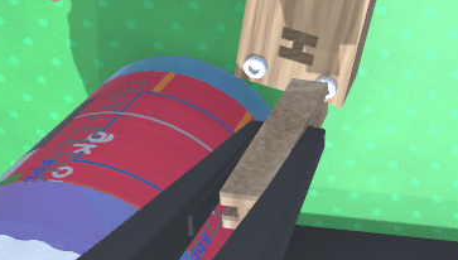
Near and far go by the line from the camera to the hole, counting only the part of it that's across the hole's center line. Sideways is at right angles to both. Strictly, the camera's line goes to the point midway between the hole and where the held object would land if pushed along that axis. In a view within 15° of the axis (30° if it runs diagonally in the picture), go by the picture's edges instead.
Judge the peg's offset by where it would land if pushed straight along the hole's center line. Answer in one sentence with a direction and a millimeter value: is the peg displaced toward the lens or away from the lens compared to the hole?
It is displaced 3.7 mm away from the lens.

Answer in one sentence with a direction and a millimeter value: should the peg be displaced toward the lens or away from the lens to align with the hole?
It should be displaced 3.7 mm toward the lens.

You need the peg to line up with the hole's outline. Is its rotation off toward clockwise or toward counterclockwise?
It's off toward counterclockwise.

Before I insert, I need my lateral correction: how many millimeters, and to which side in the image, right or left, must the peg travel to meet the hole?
9.2 mm, left
